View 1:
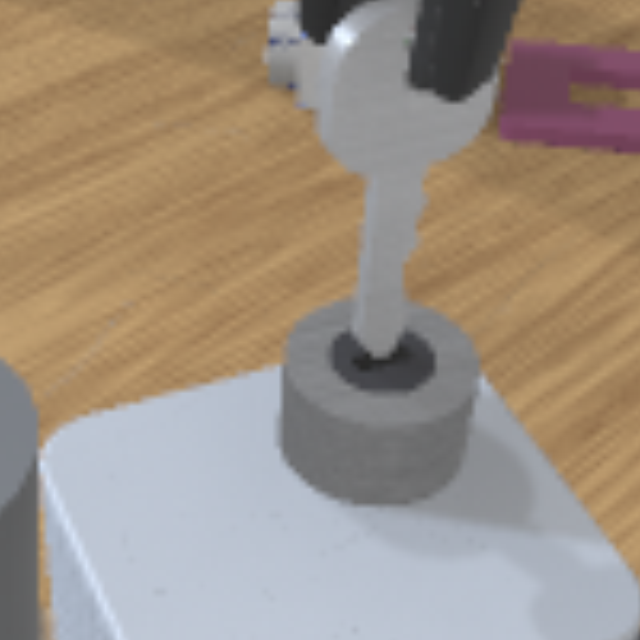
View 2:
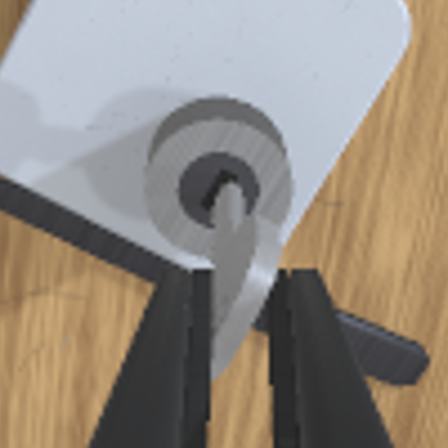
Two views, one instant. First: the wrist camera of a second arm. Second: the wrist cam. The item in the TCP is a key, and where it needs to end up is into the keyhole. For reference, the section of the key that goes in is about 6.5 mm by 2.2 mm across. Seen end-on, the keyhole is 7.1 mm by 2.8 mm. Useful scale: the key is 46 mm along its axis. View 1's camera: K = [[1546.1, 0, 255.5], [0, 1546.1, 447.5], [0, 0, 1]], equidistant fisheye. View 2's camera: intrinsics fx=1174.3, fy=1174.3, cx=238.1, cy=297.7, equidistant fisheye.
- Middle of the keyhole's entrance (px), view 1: (382,358)
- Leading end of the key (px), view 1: (379,350)
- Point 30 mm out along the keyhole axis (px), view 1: (408,141)
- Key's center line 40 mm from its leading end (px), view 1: (413,50)
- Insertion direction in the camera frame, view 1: [-0.04, 0.71, 0.70]
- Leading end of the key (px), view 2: (225,196)
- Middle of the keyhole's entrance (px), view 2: (218,191)
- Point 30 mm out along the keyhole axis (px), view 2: (222,269)
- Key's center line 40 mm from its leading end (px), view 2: (232,308)
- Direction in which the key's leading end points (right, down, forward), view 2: [-0.03, -0.42, 0.91]
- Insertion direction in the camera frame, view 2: [-0.03, -0.42, 0.91]
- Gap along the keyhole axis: 0.1 mm
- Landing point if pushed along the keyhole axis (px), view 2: (225,195)
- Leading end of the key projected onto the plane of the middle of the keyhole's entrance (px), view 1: (378,351)
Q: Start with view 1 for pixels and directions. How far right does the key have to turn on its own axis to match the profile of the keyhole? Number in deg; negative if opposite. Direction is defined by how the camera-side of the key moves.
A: -2
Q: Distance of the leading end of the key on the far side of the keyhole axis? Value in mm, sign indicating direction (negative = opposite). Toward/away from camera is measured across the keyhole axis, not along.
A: 1.2
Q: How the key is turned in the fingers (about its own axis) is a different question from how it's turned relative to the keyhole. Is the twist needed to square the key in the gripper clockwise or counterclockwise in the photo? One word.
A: counterclockwise
